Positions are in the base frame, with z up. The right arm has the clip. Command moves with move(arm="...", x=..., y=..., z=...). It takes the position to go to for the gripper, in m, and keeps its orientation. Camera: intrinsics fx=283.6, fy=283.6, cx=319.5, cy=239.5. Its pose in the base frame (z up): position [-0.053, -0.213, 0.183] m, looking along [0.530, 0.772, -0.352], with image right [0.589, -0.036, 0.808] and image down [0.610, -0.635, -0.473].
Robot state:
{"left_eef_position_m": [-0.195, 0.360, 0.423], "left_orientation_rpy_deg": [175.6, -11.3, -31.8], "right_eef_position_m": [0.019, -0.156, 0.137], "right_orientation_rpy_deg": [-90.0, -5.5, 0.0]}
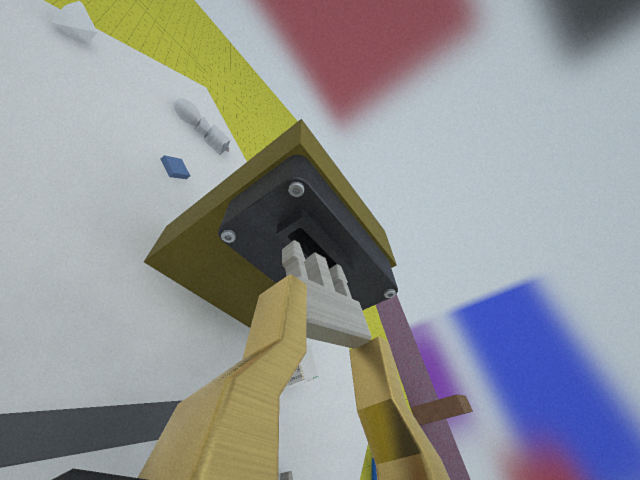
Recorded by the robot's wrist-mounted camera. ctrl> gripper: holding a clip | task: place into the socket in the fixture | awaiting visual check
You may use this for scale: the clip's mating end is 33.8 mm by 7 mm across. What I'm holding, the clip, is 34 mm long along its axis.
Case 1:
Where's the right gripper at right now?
[0.019, -0.156, 0.137]

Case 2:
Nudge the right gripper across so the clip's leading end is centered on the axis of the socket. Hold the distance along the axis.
move(arm="right", x=0.027, y=-0.156, z=0.133)

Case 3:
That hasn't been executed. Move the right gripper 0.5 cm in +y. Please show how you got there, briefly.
Now at [0.019, -0.156, 0.137]
Move by [0.000, 0.005, 0.000]
x: 0.019 + 0.000 = 0.019
y: -0.156 + 0.005 = -0.151
z: 0.137 + 0.000 = 0.137
Answer: move(arm="right", x=0.019, y=-0.151, z=0.137)
